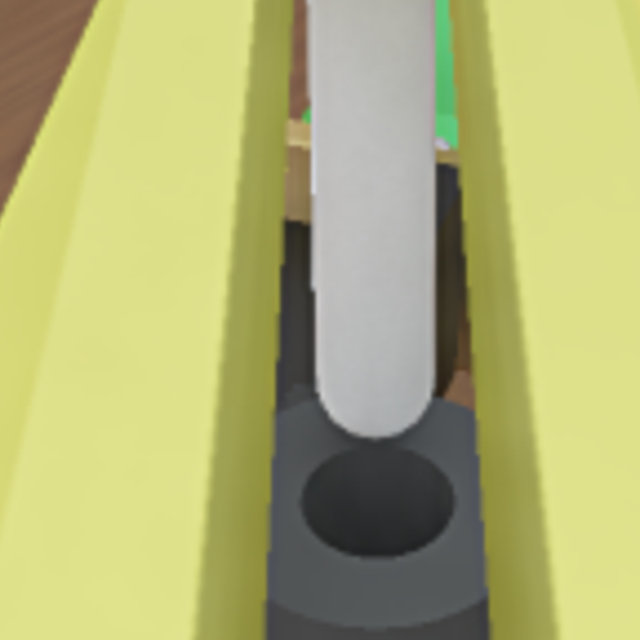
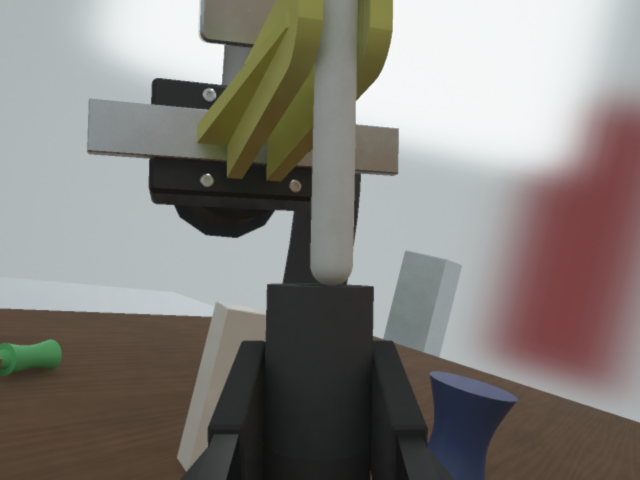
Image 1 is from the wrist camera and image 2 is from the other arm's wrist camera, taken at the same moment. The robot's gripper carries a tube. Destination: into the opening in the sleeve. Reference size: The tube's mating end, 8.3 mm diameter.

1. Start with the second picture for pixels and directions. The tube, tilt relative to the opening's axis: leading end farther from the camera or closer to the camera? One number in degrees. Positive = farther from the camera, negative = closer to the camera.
0.0
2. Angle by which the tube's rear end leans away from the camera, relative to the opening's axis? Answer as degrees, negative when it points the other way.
0.0
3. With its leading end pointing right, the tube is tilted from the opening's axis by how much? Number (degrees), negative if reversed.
0.0
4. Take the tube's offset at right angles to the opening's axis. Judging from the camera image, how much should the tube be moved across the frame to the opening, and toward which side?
2 mm toward the left
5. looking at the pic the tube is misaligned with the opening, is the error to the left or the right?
to the right
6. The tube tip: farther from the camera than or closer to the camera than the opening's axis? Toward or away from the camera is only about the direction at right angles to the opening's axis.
Closer
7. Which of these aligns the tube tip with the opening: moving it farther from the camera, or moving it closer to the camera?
Farther
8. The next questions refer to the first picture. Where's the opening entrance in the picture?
(377,500)
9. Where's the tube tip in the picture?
(376,421)
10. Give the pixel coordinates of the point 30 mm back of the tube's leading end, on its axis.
(371,59)
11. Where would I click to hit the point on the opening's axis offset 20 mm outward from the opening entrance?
(375,257)
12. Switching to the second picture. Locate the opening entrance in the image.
(320,285)
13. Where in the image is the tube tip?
(331,285)
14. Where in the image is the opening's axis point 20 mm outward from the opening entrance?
(322,188)
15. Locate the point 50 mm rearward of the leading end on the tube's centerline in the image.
(336,30)
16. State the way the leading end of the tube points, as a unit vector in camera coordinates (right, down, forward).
[-0.02, 1.00, -0.03]
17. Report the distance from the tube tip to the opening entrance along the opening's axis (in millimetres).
0 mm
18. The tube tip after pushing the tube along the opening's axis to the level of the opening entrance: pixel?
(331,286)
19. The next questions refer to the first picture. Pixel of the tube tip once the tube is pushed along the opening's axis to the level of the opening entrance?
(376,423)
